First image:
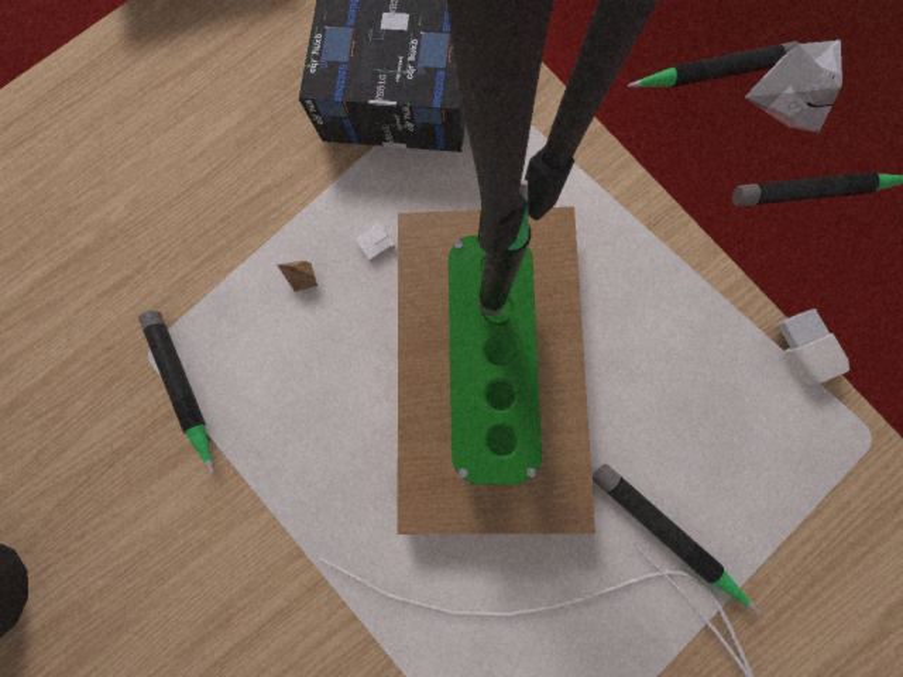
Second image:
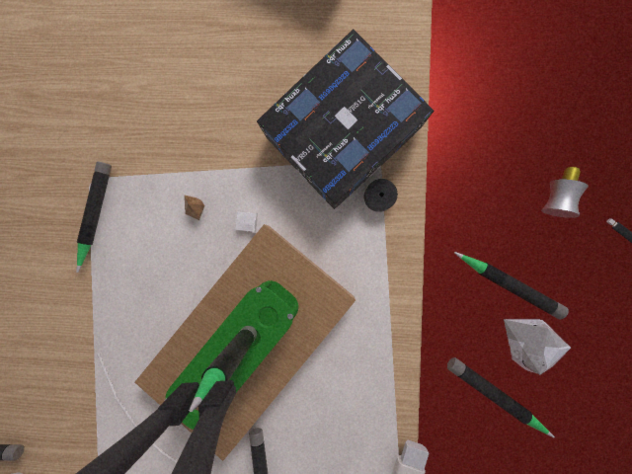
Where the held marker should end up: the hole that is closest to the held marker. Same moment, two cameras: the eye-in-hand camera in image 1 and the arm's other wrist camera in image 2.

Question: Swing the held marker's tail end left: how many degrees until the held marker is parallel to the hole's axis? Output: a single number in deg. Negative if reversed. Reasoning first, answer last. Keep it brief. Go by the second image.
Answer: Leading end at [248, 333]
50 mm back along its center line: [231, 356]
If it were straight, that would be at [226, 357]
The difference has a component of 4.2 px right
At about 1.61 px/mm, that's 4.2 / 1.61 = 2.6 mm
Its tail end leans asin(2.6 / 50) = 3° that way, so its leading end points left
Answer: 3
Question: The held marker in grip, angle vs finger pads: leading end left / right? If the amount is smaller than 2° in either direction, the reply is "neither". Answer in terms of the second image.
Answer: neither
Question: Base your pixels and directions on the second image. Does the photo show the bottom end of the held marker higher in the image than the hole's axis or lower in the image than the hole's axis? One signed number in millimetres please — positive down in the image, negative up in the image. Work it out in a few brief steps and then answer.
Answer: Leading end at [248, 333], hole at [249, 338]
Gap along the axis ≈ 0.8 mm
Pushed straight in, it lands at [248, 333]
Its miss has a component of 5.1 px up in the image
Scale that way ≈ 1.3 px/mm
Offset = 5.1 / 1.3 = 3.9 mm
Answer: -3.9
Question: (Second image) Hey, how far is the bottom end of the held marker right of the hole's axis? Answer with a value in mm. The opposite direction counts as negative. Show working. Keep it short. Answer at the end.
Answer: Leading end at [248, 333], hole at [249, 338]
Gap along the axis ≈ 0.8 mm
Pushed straight in, it lands at [248, 333]
Its miss has a component of 1.3 px left
Scale that way ≈ 1.28 px/mm
Offset = 1.3 / 1.28 = 1.0 mm
Answer: -1.0
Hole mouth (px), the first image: [497, 308]
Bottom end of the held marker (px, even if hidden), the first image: [491, 303]
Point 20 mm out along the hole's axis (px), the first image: [500, 298]
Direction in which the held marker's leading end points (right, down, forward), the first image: [0.01, 0.19, 0.98]
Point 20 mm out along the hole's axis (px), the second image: [242, 347]
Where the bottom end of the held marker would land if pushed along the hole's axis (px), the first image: [491, 303]
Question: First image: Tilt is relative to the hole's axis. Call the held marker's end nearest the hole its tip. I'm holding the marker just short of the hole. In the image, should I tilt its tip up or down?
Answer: Up
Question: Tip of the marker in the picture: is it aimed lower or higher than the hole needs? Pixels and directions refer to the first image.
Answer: lower
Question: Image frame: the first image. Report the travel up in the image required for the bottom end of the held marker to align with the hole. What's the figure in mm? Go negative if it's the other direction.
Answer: -2.3
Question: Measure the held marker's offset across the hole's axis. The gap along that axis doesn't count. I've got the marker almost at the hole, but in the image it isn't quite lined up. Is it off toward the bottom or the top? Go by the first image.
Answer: top
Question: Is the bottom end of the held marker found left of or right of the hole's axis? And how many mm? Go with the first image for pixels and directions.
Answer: Left, 3.3 mm
